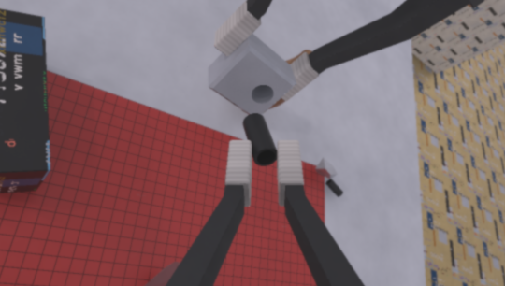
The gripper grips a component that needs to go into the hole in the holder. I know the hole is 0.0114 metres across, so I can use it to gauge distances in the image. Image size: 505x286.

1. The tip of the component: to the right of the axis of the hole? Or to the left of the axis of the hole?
Left
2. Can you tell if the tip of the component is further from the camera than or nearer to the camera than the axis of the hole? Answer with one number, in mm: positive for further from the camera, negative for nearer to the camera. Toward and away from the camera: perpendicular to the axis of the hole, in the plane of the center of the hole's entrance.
2.8
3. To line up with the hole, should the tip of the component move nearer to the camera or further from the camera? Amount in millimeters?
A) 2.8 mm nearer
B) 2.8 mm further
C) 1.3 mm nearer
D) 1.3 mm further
A
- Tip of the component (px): (253,122)
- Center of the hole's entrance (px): (262,94)
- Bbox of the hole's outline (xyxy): [251, 84, 273, 103]
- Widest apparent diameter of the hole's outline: 23 px
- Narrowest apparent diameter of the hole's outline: 18 px
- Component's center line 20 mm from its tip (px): (263,149)
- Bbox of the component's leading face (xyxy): [242, 113, 264, 131]
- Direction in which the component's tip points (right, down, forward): [-0.24, -0.62, 0.75]
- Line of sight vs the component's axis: 39.3 deg
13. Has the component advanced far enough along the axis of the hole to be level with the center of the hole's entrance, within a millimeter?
No
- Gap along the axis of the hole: 17.5 mm
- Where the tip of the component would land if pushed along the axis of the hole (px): (250,101)
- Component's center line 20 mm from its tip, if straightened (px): (258,151)
